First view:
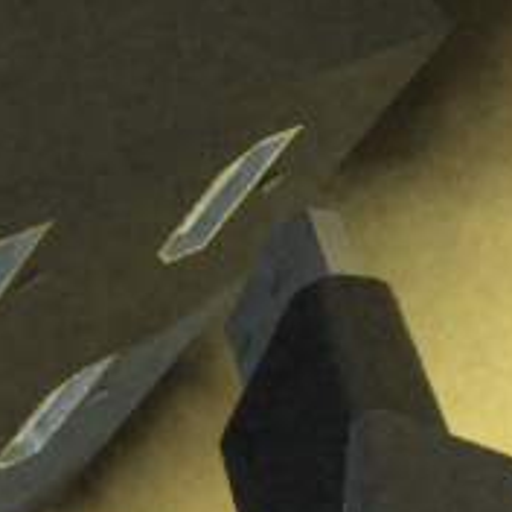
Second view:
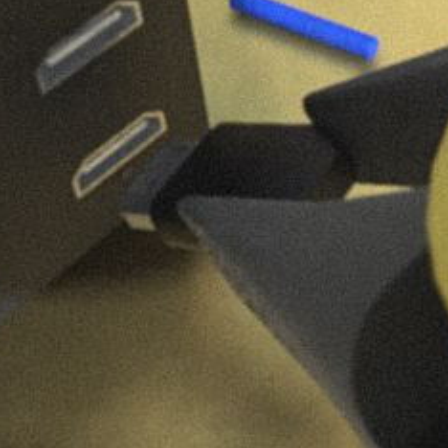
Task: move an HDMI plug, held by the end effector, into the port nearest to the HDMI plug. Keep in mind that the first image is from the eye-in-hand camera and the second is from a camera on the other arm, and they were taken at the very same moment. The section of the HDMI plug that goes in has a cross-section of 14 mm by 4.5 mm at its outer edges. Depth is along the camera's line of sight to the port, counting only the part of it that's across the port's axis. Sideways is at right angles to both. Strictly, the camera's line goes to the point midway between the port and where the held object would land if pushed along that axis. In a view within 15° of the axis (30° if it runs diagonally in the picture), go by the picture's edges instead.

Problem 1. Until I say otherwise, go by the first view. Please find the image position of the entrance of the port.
[220, 200]
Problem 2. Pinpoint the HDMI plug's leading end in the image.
[275, 277]
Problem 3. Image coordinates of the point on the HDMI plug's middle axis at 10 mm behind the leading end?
[308, 378]
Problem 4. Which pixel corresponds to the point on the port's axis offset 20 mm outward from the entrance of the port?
[375, 419]
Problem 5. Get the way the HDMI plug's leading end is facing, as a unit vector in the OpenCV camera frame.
[-0.31, -0.51, 0.80]
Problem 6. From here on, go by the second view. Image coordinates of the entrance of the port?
[119, 149]
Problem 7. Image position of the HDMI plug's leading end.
[154, 178]
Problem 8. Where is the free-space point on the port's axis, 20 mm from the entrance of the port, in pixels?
[213, 236]
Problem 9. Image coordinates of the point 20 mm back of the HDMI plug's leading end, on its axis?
[254, 186]
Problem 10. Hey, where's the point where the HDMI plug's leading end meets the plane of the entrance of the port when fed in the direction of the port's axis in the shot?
[120, 147]
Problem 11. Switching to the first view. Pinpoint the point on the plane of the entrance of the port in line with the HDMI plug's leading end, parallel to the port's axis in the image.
[219, 199]
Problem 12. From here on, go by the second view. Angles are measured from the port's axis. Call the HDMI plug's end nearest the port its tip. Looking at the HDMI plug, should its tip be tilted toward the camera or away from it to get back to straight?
toward
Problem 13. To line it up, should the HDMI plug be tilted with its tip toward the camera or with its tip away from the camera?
Tilt it 27.2° with its tip toward the camera.
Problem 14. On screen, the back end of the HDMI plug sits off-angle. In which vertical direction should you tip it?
Down
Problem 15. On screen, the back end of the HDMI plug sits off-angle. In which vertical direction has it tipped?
Up
